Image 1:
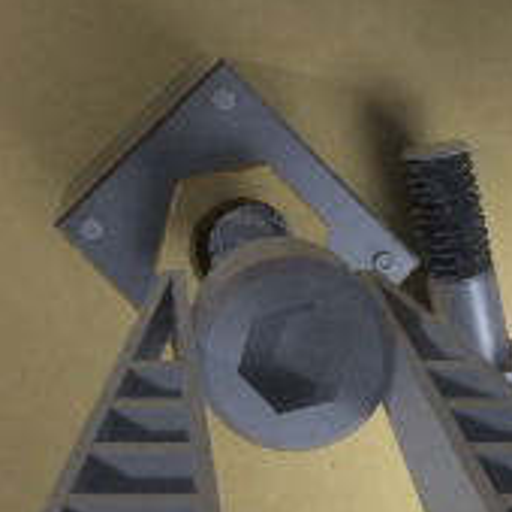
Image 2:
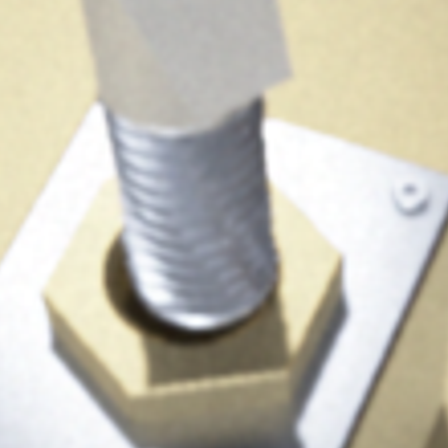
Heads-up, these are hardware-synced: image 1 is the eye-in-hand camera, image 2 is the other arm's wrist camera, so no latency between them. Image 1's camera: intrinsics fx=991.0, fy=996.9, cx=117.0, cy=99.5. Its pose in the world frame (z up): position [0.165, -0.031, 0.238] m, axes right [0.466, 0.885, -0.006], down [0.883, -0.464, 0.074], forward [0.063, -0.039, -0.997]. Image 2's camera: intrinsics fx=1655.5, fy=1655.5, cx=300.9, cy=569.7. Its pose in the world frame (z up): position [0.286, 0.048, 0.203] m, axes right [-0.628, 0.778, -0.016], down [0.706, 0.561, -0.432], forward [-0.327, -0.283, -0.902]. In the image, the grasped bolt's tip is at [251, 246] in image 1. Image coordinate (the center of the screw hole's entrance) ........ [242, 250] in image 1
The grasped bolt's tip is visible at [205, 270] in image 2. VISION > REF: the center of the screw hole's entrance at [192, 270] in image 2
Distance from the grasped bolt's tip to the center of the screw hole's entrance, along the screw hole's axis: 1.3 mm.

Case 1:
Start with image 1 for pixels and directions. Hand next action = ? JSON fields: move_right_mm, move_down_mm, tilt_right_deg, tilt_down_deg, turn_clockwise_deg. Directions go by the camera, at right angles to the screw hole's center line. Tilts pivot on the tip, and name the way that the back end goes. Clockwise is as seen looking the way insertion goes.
{"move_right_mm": -1.5, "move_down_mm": 1.0, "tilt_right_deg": 3, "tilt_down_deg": 0, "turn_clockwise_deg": 0}
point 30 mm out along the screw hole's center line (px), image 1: [264, 293]
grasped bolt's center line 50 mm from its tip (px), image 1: [282, 327]
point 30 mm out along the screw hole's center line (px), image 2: [167, 77]
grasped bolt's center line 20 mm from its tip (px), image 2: [188, 140]
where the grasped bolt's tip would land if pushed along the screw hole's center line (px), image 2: [206, 277]
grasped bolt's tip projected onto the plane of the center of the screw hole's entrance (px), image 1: [250, 245]
